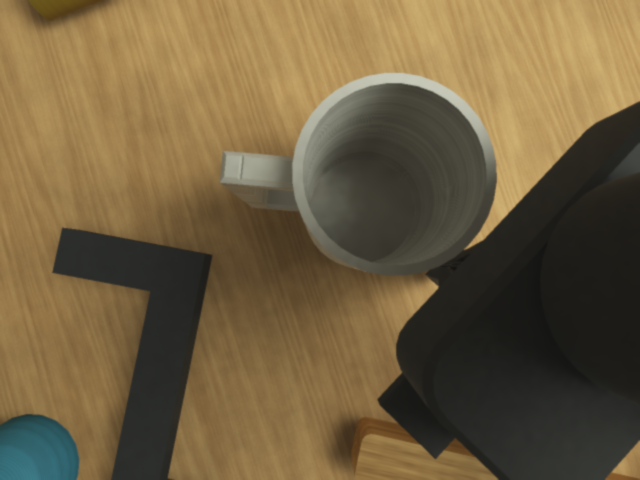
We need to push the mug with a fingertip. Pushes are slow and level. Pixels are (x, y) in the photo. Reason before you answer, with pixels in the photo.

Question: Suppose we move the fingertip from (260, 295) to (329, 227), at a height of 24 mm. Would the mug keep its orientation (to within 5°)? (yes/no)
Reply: Center of mass: (357, 198)
Looking along the push, its line passes 1 mm left of the center of mass.
That leaves almost no lever to turn it.
Answer: yes
